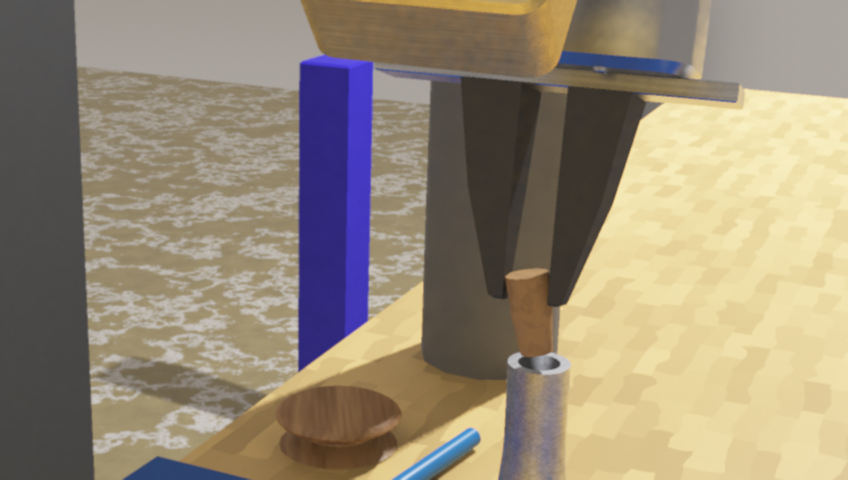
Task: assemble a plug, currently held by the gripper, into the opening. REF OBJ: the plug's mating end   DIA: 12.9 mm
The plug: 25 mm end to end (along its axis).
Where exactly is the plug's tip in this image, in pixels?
(536, 352)

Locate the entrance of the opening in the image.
(539, 362)

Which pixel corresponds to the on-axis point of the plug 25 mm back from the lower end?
(527, 274)

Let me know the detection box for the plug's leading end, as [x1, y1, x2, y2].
[520, 347, 552, 356]

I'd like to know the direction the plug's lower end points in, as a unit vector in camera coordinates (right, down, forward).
[0.13, 0.98, 0.17]

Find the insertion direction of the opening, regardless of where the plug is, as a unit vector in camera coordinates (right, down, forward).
[-0.03, 0.96, 0.28]

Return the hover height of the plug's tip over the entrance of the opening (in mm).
5 mm

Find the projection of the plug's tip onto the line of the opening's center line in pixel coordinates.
(540, 346)

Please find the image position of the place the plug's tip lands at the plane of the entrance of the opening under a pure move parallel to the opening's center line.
(535, 368)

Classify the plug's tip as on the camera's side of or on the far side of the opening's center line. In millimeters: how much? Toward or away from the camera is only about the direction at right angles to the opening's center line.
Camera's side, 5 mm

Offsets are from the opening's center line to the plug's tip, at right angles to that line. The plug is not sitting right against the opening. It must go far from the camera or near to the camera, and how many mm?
Far from the camera, by 5 mm.

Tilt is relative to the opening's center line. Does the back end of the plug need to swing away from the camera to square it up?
No

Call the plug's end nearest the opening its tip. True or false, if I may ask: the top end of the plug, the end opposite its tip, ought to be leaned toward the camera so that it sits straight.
True

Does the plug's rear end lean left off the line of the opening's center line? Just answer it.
Yes

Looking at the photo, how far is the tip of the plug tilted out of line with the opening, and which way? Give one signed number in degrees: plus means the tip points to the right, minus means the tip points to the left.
10°

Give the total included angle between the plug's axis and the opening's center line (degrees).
11°
